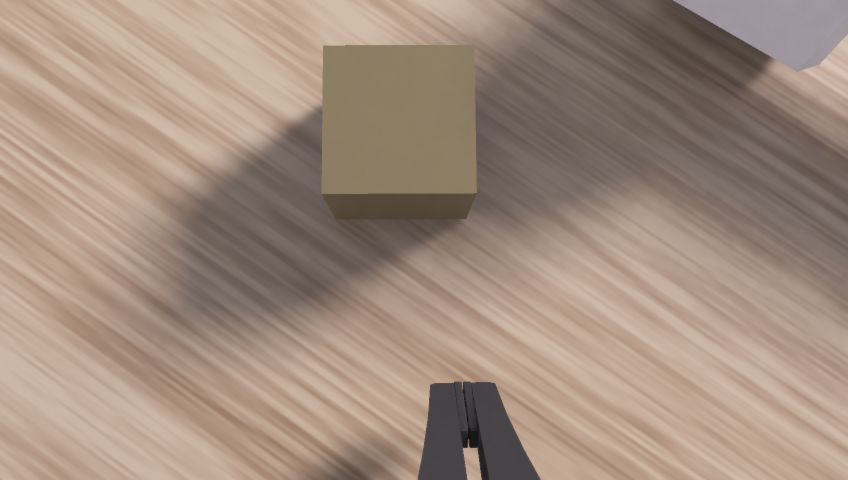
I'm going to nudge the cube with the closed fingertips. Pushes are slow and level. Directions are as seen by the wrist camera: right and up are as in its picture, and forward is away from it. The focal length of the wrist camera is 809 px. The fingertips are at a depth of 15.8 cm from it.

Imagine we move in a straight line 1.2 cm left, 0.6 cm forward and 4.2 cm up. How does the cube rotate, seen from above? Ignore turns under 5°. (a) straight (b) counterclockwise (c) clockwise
a
